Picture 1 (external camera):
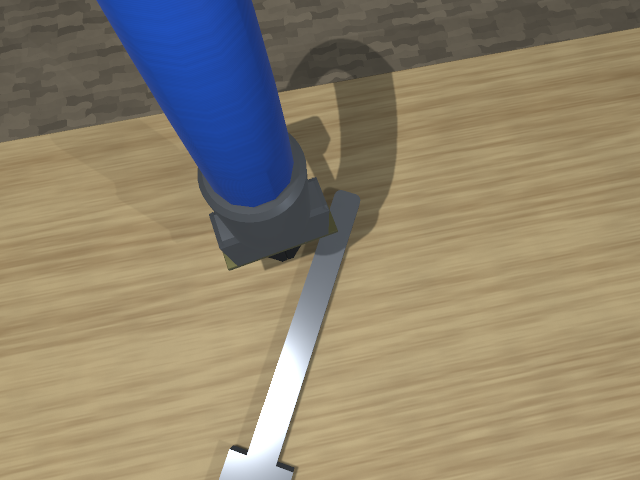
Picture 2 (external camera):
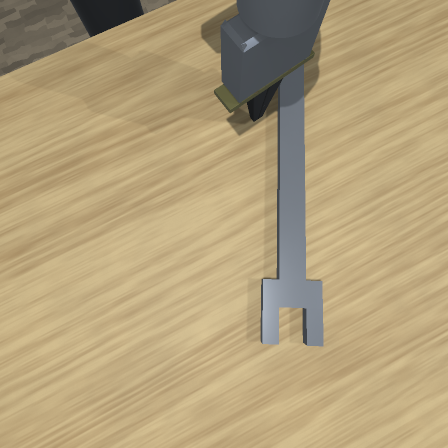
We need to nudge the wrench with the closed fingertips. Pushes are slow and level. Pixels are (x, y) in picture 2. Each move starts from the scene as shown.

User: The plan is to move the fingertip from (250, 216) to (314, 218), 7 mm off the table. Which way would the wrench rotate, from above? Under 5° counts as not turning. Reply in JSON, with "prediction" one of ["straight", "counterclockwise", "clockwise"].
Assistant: {"prediction": "counterclockwise"}

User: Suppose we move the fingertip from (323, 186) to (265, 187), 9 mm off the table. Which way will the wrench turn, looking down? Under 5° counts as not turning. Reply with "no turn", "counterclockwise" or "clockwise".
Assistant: counterclockwise

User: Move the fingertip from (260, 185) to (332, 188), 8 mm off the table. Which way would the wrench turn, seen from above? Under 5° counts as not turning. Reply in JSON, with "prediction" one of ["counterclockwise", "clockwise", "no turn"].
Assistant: {"prediction": "clockwise"}

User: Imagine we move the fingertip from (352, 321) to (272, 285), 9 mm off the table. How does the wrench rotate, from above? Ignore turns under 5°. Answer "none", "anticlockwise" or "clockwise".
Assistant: clockwise

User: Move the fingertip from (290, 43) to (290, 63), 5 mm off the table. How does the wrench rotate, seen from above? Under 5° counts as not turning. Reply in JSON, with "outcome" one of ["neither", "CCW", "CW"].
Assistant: {"outcome": "neither"}

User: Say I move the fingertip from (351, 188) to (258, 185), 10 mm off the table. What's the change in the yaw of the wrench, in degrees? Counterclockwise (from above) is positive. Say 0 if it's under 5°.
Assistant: 21

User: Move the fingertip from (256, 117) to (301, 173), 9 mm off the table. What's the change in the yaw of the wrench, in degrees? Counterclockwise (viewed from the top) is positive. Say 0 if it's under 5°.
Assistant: -13

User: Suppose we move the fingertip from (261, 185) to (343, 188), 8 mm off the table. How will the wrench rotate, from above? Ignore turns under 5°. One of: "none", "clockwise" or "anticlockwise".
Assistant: clockwise

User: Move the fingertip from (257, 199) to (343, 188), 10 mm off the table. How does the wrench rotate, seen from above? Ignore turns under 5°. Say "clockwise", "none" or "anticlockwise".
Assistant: clockwise

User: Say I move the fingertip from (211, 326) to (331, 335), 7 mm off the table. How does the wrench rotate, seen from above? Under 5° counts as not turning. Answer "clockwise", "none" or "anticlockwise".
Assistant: anticlockwise

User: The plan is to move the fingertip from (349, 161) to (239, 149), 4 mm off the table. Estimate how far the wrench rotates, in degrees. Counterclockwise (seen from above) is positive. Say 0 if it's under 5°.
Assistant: 27

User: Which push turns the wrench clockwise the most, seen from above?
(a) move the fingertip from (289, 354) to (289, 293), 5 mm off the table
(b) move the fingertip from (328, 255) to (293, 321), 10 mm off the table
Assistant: (b)
